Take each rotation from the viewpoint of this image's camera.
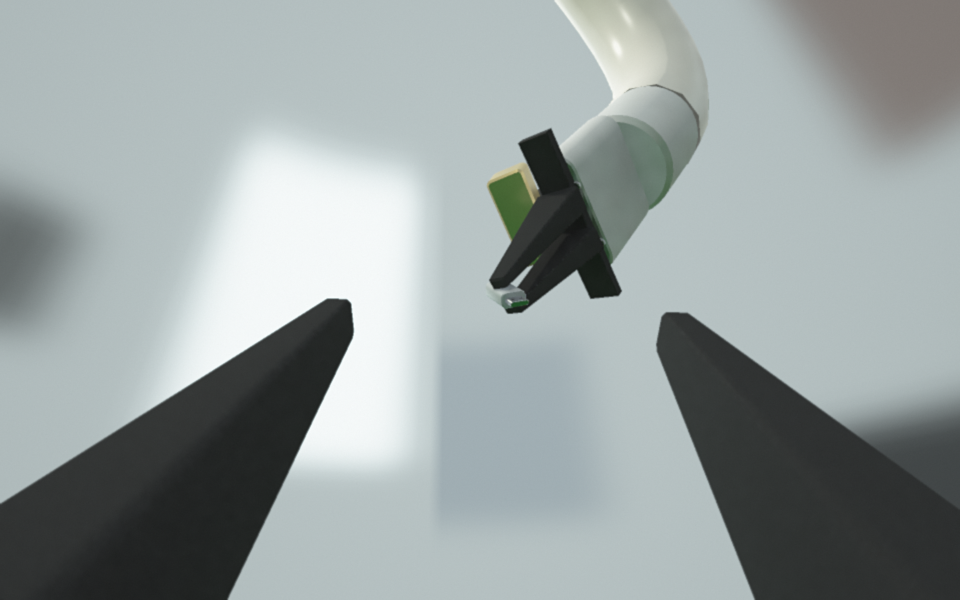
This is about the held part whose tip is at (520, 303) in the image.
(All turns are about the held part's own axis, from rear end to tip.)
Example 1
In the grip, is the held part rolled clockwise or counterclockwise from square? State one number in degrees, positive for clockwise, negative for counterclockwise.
24

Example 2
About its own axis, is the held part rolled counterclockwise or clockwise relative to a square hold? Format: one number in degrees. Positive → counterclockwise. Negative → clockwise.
-24
